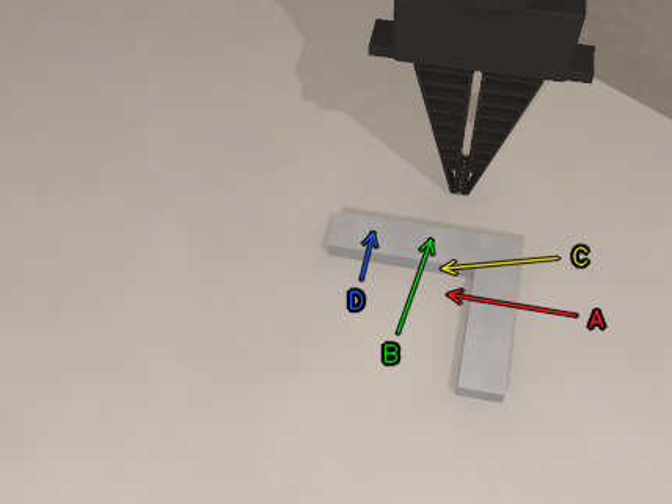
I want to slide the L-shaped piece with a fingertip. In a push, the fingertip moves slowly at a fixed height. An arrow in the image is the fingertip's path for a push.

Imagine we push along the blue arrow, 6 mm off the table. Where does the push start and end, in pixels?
From (361, 279) to (373, 232)

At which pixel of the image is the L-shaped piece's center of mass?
(448, 280)

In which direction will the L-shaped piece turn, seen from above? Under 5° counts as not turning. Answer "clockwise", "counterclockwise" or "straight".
clockwise
